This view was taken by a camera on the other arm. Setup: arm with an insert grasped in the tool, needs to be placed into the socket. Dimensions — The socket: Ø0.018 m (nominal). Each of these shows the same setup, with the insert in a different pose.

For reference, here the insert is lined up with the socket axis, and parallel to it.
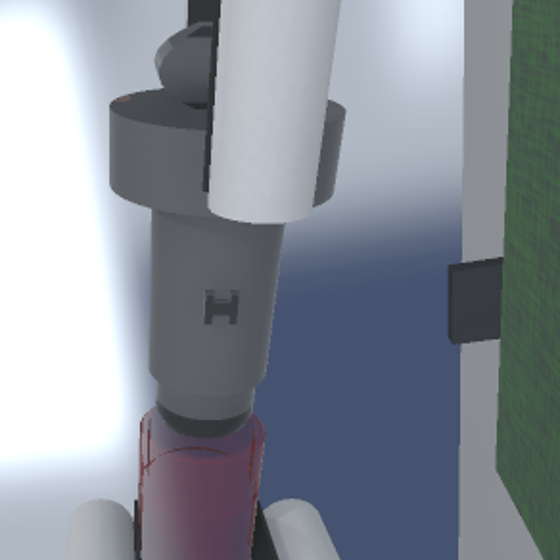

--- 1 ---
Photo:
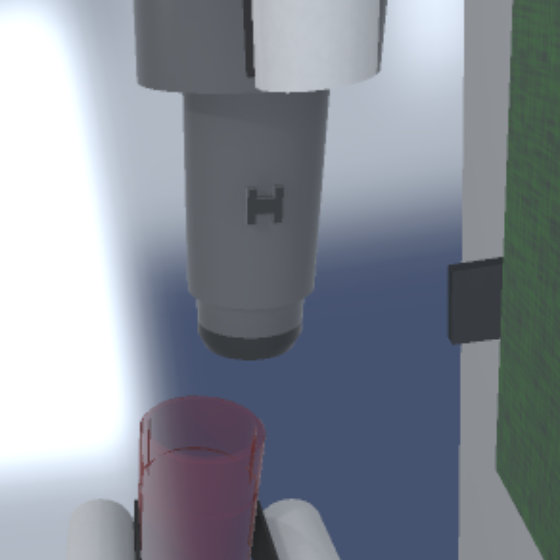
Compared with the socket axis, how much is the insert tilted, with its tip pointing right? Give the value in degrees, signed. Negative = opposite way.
4
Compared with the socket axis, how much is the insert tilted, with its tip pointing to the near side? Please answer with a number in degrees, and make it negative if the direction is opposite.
1
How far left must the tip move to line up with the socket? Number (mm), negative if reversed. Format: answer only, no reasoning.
6.1
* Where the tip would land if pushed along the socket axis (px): (239, 427)

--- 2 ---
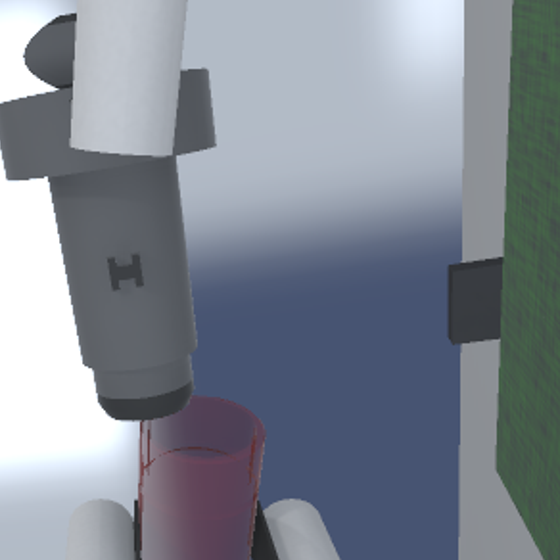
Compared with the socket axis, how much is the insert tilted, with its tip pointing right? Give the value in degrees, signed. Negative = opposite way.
10
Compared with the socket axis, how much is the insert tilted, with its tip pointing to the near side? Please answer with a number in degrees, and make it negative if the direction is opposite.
11
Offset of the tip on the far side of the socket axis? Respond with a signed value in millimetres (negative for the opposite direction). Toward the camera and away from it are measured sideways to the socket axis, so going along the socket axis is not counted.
-1.2
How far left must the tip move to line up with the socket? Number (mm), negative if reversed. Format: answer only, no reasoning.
-9.2
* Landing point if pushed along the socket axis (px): (147, 427)
